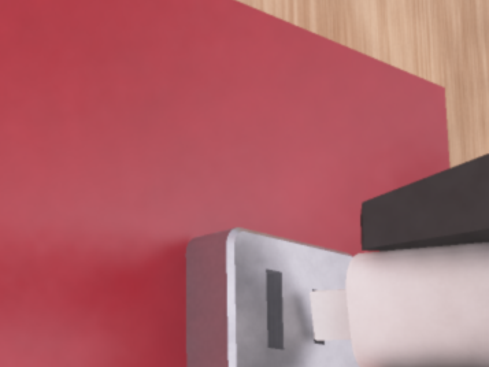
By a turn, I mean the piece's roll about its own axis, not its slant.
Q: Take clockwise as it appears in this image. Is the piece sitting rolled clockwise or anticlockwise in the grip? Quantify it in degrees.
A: anticlockwise, 9 degrees
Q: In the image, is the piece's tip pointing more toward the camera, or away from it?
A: away
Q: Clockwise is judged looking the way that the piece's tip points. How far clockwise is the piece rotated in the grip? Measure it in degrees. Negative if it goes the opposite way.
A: -9
